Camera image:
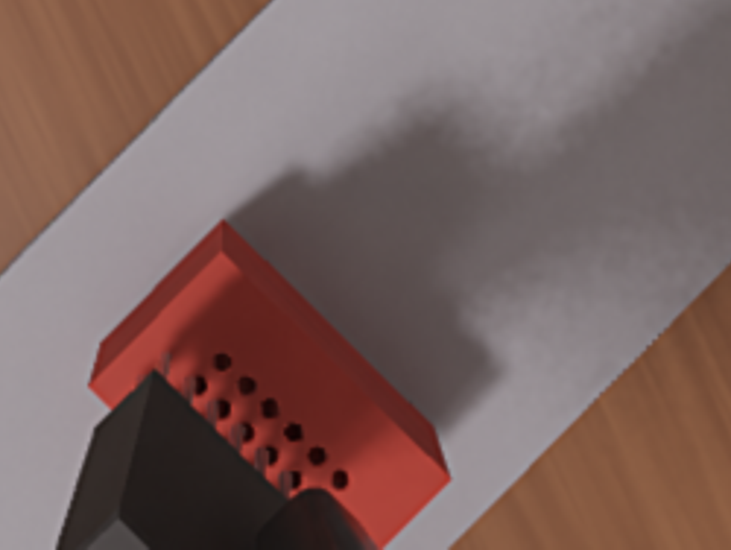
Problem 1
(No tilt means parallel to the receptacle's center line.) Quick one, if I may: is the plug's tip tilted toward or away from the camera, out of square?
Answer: Toward
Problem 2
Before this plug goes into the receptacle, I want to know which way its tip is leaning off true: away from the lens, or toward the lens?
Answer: Toward the lens
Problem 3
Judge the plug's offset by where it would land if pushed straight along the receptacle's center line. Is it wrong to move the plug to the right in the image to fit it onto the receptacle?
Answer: No
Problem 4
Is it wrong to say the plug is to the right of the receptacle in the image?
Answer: Yes
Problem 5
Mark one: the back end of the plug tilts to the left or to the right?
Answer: left
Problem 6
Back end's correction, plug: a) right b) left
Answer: a
